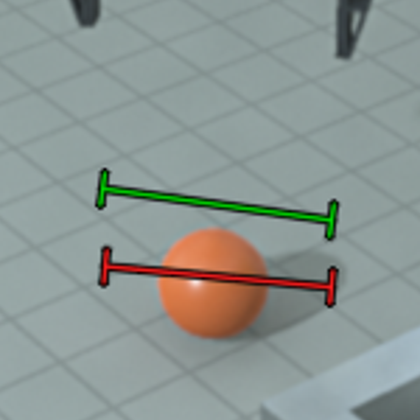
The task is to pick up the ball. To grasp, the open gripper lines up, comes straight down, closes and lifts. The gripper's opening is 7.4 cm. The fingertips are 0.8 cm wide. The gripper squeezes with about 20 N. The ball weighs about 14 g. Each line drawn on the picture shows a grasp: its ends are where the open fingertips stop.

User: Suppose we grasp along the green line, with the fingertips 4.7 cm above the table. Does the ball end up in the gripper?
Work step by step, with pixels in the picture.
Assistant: Open fingertips: [102, 188] and [331, 220]
Way in: clear.
Between the pads: nothing. They close 1.2 cm short of it.
Answer: No.
